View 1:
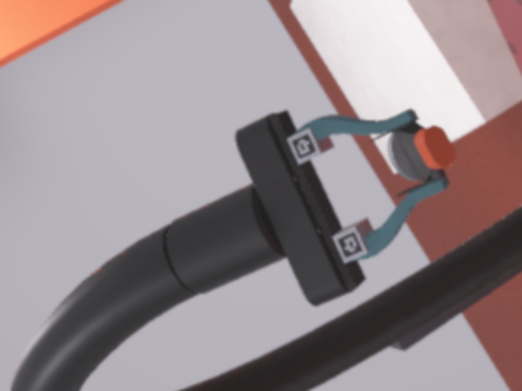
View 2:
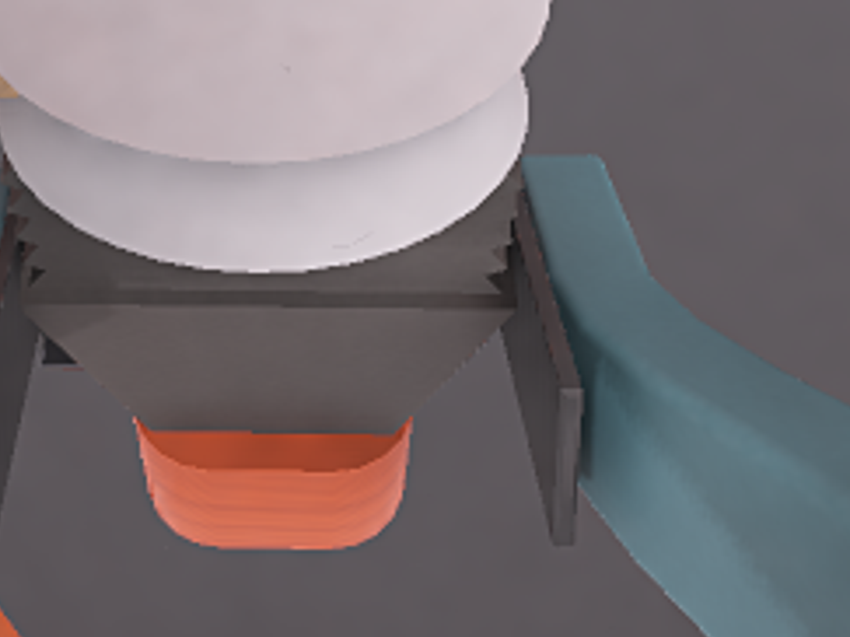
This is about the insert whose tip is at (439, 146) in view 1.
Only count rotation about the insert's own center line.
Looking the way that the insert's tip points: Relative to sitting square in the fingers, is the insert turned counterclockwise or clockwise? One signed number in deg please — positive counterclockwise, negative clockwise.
-2

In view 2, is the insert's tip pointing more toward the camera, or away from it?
Away

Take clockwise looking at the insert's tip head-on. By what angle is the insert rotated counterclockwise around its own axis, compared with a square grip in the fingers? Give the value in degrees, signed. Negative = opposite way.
2

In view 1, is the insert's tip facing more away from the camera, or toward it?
Toward

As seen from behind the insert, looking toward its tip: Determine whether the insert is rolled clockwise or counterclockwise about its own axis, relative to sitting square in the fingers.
Clockwise

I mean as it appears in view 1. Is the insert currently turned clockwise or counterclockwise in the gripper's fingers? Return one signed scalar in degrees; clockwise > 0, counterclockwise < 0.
-2
